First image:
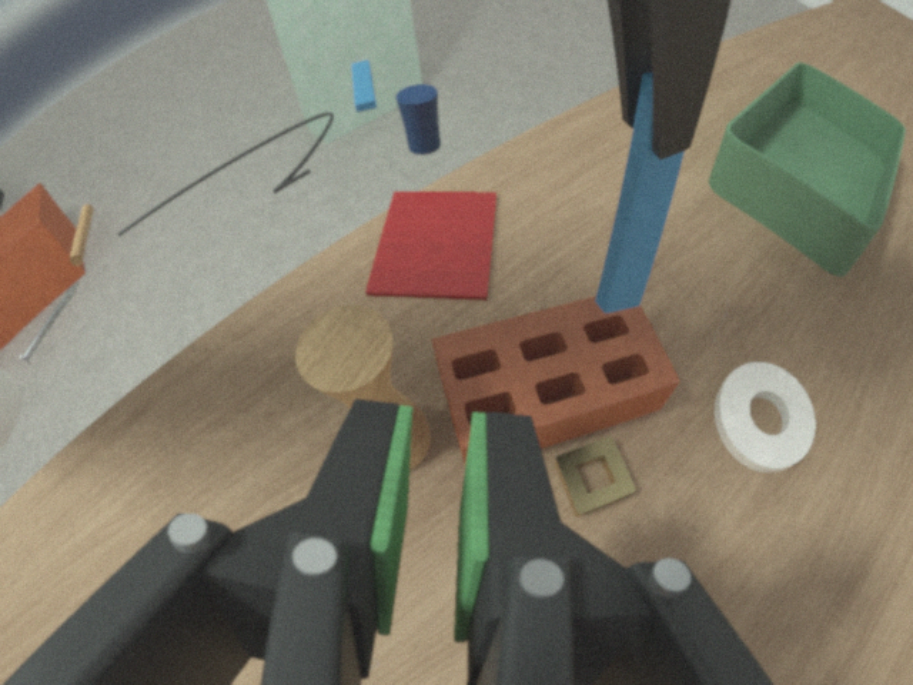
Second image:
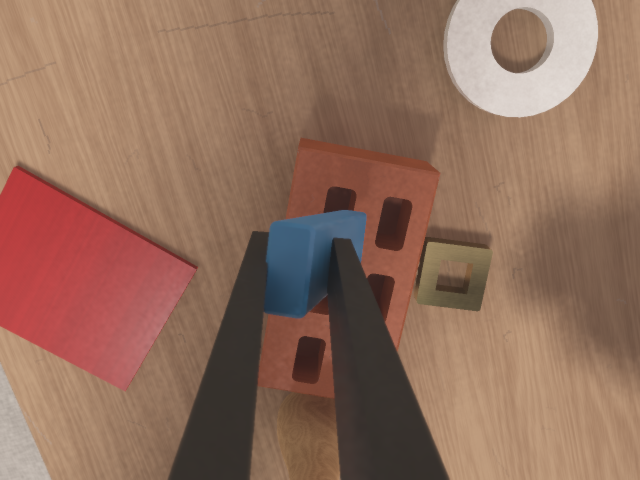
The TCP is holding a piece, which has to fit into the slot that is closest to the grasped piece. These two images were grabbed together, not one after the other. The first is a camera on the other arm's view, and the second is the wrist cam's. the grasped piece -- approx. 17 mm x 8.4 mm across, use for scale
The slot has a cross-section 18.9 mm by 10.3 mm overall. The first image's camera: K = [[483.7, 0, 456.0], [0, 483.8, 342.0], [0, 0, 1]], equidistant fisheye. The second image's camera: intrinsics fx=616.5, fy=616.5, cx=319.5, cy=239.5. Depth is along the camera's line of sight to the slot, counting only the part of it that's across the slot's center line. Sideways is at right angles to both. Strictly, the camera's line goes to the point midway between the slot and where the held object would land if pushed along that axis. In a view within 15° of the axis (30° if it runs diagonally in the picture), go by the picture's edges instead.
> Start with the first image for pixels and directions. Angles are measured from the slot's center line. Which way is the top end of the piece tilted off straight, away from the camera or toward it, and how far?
Away from the camera, 15 degrees

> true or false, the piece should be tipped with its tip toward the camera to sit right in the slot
false

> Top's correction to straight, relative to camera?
15° toward the camera.

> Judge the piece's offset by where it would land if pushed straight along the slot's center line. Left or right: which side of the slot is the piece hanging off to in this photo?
right

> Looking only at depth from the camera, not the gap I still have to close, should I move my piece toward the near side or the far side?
Toward the far side.

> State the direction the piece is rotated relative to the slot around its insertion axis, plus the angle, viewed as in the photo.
counterclockwise, 5°
